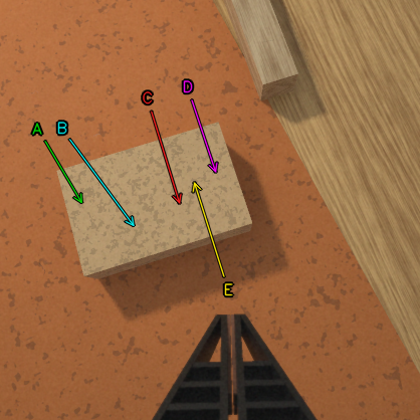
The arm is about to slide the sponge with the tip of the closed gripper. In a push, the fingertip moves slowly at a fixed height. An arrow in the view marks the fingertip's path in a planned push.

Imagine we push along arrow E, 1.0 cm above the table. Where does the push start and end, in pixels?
From (224, 276) to (194, 183)

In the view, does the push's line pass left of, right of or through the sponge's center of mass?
Right of it

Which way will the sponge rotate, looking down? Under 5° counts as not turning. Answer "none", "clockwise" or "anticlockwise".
anticlockwise
